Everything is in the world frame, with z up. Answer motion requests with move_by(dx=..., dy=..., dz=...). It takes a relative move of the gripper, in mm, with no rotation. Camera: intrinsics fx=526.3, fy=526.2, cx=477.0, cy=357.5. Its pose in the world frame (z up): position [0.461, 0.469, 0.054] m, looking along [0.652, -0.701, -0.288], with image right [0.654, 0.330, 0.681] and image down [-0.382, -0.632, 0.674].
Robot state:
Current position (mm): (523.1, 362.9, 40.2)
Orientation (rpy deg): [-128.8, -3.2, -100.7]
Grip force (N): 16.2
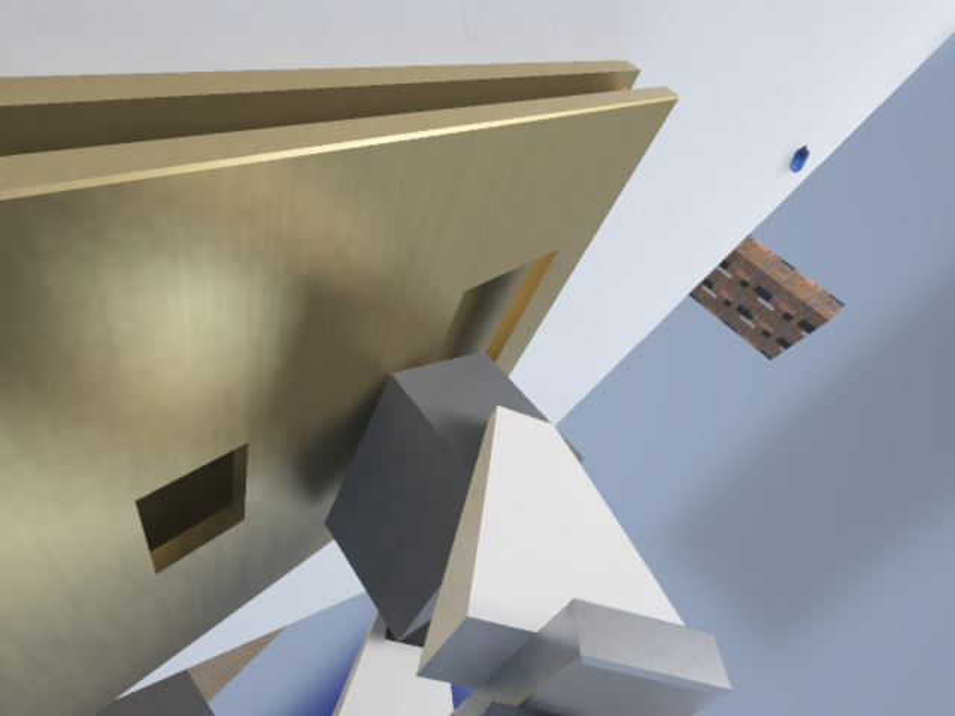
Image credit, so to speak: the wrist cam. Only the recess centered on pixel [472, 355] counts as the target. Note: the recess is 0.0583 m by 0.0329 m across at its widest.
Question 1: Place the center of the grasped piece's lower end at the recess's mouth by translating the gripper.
move_by(dx=22.1, dy=15.3, dz=-3.5)
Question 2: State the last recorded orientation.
[-128.8, -3.2, -100.7]
